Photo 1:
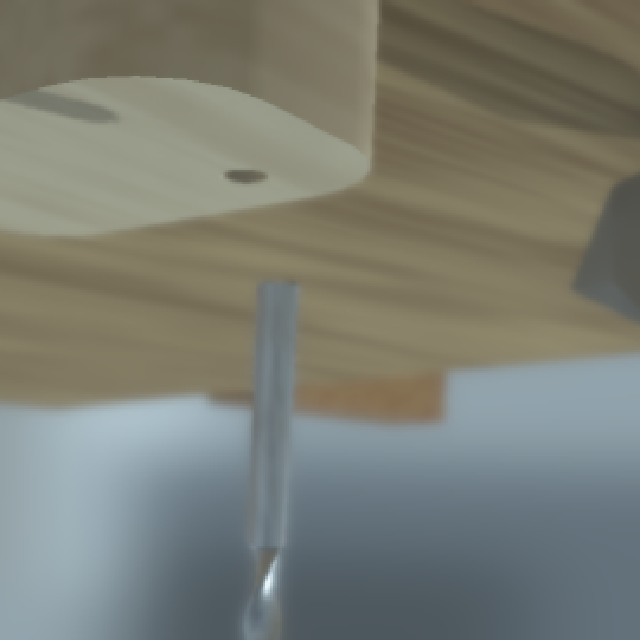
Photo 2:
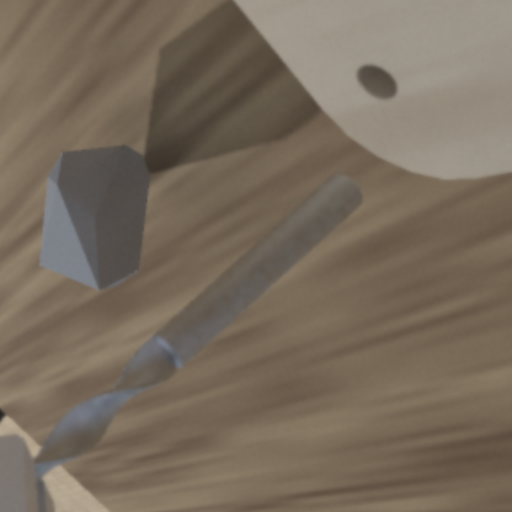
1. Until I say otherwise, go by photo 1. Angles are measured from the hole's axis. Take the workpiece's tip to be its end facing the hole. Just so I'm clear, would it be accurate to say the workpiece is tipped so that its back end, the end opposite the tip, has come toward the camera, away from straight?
No
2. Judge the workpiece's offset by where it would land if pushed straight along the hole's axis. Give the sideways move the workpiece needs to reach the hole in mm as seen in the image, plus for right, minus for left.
-3.2 mm
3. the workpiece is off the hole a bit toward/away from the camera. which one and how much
toward, 2.7 mm
